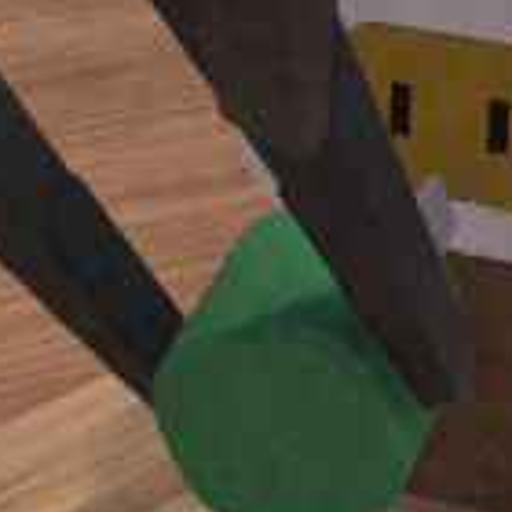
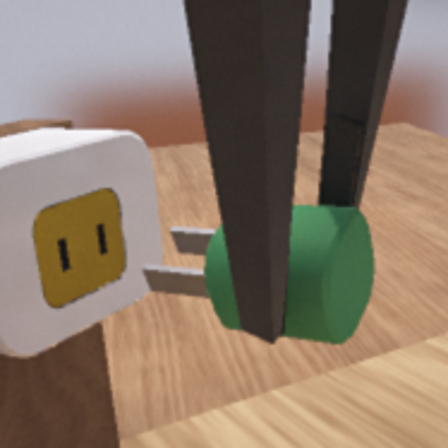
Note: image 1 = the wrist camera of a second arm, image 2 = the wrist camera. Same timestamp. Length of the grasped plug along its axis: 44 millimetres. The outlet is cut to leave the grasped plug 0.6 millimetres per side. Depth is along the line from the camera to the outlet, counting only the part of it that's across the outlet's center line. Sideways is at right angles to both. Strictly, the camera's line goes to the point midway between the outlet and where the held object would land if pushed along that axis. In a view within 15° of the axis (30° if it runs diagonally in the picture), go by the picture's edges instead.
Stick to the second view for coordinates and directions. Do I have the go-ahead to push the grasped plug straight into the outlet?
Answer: No. Swing the grasped plug's tail end 3° nearer to the camera, pivoting on its leading end. Turn it 22° clockwise, as seen from its tail end. Then guide it straight in.
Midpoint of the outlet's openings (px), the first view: (448, 118)
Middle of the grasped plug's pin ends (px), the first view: (392, 208)
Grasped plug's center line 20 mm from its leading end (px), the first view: (343, 302)
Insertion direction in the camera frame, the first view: [0.34, -0.38, 0.86]
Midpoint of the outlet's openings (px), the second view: (83, 246)
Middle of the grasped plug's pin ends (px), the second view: (160, 258)
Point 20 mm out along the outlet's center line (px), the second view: (152, 255)
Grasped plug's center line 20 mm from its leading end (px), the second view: (242, 266)
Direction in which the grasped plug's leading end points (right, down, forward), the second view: [-0.88, -0.12, 0.46]
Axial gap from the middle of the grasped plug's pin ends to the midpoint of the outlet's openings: 22.3 mm
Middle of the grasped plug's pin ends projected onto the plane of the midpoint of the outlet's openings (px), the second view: (83, 248)
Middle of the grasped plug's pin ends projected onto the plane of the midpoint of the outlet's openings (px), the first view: (448, 120)
